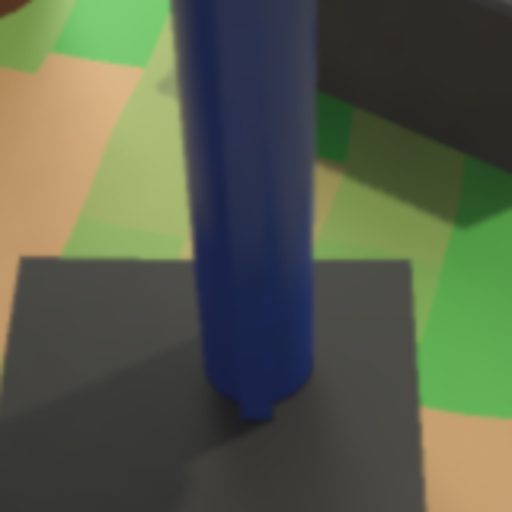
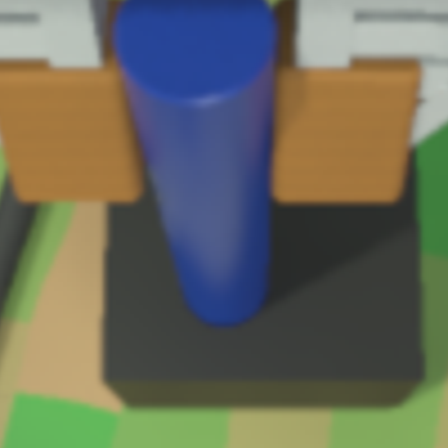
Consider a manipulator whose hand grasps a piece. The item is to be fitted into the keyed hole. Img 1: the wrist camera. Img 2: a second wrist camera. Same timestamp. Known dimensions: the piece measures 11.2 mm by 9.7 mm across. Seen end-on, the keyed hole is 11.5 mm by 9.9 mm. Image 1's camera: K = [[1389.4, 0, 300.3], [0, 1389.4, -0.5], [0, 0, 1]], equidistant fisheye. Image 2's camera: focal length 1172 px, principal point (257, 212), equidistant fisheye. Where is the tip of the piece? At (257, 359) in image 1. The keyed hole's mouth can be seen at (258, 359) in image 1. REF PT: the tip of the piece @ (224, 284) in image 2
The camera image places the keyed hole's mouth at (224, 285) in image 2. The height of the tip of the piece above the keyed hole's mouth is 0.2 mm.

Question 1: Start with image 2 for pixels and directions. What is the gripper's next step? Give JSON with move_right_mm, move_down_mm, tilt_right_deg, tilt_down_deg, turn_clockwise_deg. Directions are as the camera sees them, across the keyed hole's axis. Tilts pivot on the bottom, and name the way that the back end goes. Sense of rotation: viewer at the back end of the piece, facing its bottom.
{"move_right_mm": 0.0, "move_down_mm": 0.1, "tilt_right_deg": 0, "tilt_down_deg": 0, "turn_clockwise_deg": 0}
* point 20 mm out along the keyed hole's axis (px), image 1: (253, 219)
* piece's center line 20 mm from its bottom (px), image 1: (251, 218)
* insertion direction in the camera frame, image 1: [0.00, 0.74, 0.67]
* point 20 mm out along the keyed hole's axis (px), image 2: (218, 240)
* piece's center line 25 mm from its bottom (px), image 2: (217, 225)
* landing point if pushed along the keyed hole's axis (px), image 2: (224, 284)
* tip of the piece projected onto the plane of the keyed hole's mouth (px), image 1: (257, 360)
